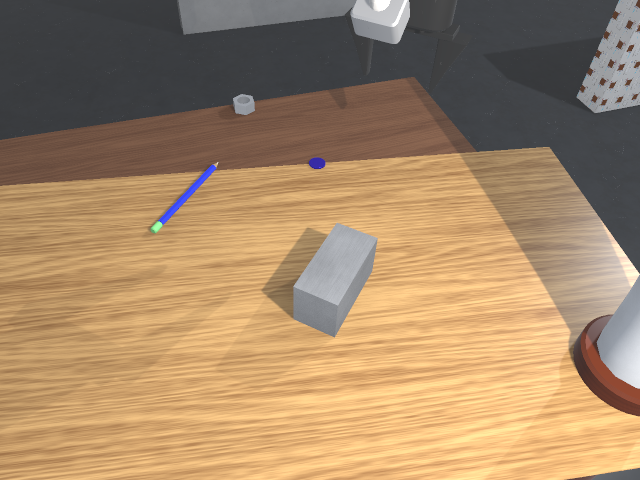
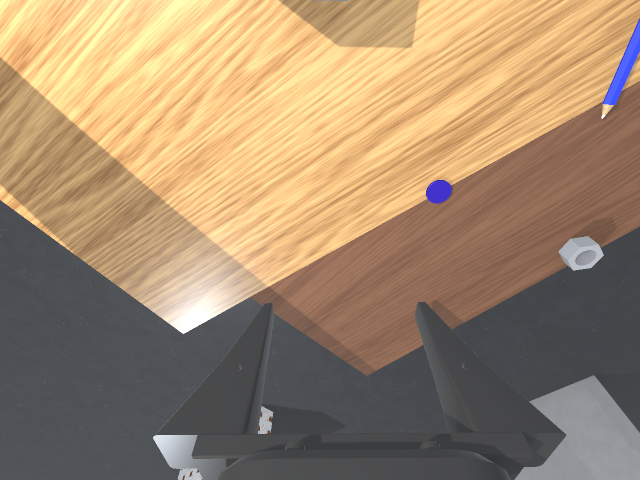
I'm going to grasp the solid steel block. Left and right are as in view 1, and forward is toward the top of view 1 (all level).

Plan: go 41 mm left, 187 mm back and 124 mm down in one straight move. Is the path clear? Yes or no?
No
